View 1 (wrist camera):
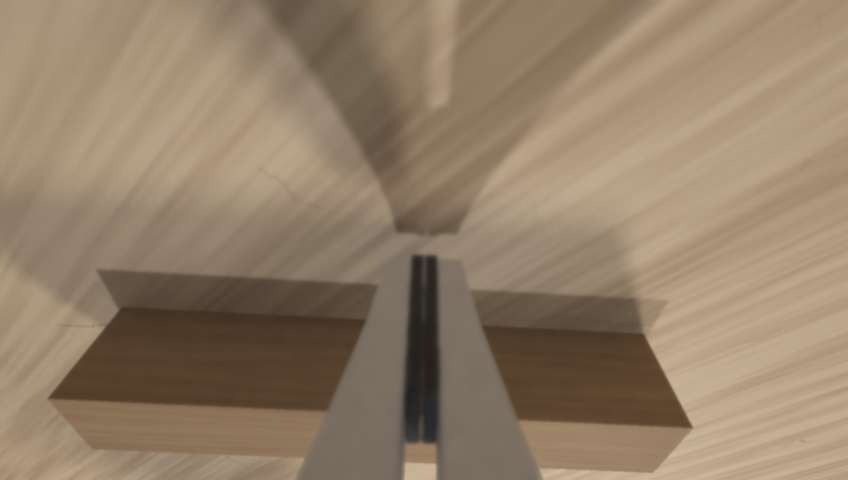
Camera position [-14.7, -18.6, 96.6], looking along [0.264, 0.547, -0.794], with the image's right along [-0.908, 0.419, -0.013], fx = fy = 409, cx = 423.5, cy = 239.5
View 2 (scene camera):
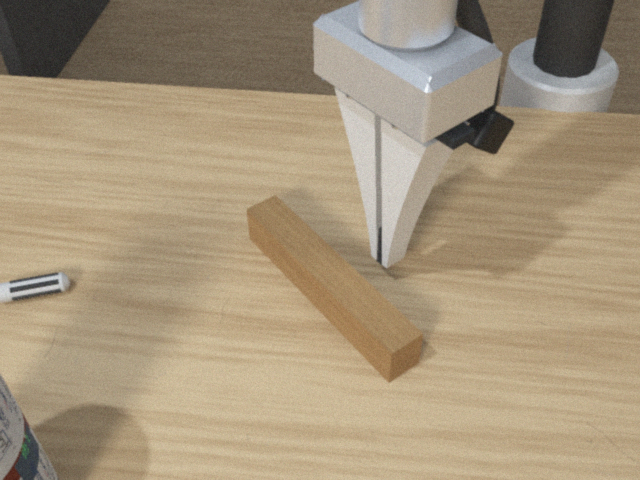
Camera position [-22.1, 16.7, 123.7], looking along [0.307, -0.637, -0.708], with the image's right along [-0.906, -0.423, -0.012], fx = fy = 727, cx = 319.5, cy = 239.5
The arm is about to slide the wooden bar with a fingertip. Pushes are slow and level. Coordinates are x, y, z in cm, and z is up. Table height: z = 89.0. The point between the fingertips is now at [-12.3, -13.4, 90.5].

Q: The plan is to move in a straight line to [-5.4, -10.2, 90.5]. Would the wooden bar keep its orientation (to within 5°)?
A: No
